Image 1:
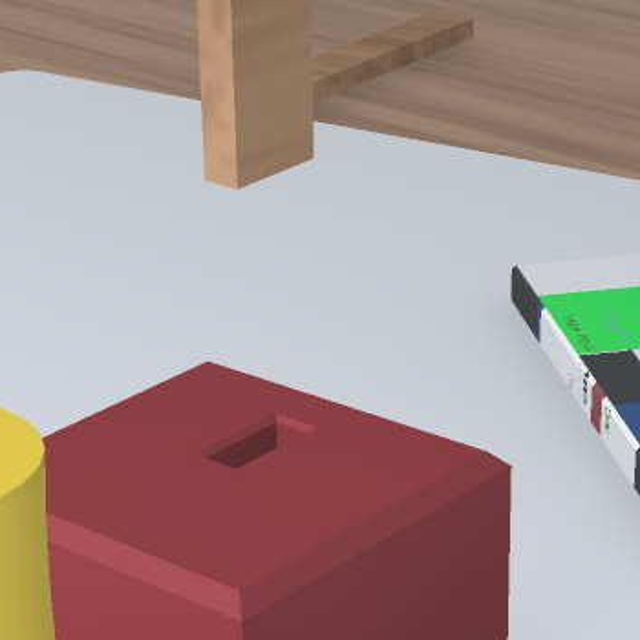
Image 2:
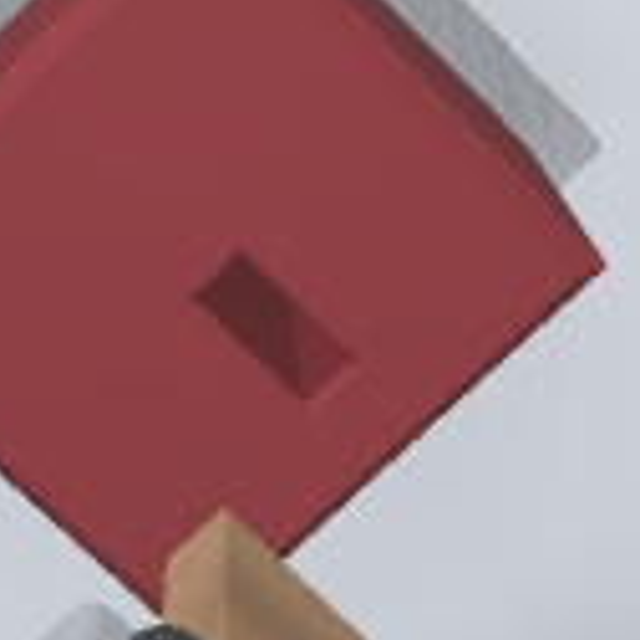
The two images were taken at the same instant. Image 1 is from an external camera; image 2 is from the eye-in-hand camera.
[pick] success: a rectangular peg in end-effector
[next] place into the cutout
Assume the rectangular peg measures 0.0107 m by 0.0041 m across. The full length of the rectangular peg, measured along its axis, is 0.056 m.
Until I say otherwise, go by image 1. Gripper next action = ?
Move the rectangular peg 1.4 mm left and 1.6 mm away from the camera. Then slide it straight in.

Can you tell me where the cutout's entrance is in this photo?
[256, 440]

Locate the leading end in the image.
[259, 169]

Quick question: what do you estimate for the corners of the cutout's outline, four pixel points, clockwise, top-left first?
[202, 453], [276, 416], [308, 427], [235, 465]

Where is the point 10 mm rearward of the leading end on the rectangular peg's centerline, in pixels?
[256, 63]

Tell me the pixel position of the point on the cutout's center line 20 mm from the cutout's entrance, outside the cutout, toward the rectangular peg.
[248, 251]

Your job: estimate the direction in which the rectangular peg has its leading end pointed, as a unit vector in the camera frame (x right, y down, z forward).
[0.04, 0.85, 0.52]

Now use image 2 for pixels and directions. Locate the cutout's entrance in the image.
[273, 334]

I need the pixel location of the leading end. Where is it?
[268, 601]

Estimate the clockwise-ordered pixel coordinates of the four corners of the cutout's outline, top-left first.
[195, 303], [241, 259], [351, 365], [305, 408]

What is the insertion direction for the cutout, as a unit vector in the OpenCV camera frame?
[-0.04, -0.19, 0.98]

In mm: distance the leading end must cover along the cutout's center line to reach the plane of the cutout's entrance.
28.5 mm

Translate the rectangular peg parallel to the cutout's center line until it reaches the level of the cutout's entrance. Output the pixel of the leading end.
[250, 353]

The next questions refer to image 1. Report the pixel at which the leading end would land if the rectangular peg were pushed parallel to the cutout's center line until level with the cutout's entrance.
[270, 446]

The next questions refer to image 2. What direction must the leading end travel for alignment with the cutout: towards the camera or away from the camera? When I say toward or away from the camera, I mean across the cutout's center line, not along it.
Towards

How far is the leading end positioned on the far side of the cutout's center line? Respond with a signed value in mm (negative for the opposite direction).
1.2
